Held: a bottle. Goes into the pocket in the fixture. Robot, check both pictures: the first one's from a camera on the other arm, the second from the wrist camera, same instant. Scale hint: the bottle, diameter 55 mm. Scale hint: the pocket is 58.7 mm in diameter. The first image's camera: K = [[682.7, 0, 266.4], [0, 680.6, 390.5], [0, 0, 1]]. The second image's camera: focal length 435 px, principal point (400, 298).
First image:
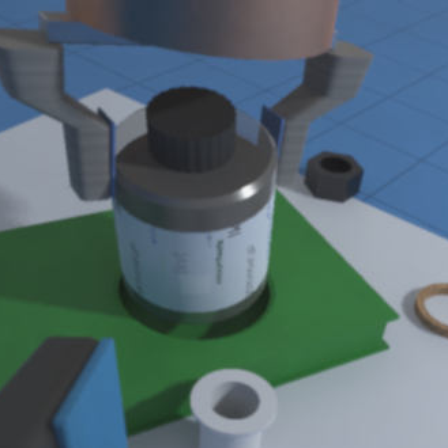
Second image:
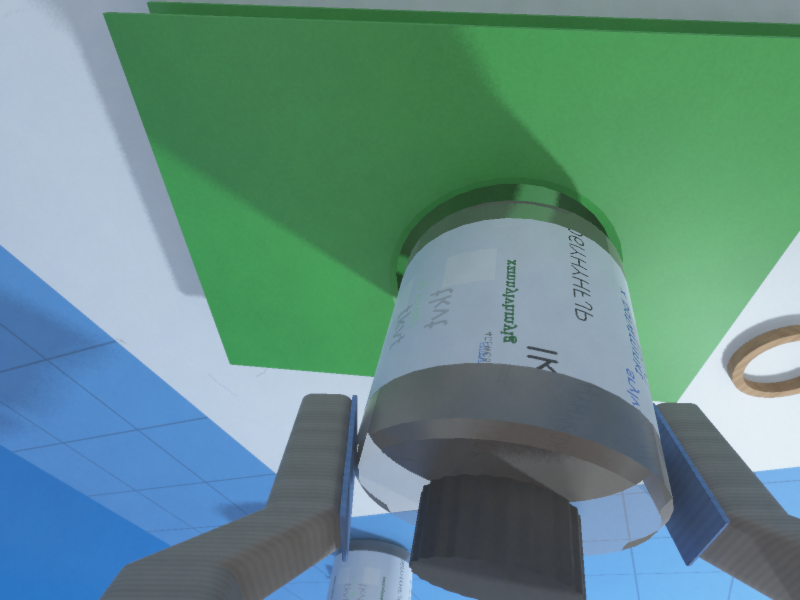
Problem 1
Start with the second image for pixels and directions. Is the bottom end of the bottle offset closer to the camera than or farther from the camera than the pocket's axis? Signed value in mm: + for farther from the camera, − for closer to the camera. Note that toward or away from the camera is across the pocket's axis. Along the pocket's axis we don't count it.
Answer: -2

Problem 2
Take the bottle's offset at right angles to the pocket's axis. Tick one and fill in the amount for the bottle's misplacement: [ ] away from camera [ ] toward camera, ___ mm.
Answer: Toward camera, 2 mm

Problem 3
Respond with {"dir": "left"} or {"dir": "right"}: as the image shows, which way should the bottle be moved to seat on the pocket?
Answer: {"dir": "left"}

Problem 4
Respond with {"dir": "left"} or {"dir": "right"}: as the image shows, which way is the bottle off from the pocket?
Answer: {"dir": "right"}

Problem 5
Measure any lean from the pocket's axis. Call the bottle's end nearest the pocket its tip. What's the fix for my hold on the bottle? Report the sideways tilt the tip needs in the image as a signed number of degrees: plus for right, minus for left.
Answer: -8°

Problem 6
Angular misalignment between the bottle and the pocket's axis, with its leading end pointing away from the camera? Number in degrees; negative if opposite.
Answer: -4

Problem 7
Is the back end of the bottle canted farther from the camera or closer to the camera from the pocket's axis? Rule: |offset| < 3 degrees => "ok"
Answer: farther
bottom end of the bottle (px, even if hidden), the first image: (195, 273)
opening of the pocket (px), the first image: (195, 286)
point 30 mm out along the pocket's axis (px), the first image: (198, 220)
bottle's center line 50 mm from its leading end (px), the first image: (192, 165)
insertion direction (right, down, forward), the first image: [-0.11, 0.68, 0.73]
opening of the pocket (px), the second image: (500, 283)
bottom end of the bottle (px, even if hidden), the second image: (508, 284)
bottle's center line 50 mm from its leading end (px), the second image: (499, 467)
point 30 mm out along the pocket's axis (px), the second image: (511, 365)
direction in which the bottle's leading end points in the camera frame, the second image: [0.20, -0.72, 0.67]
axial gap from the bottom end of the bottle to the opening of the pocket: 4 mm
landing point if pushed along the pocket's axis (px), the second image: (507, 275)
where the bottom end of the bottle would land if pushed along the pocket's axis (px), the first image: (195, 281)
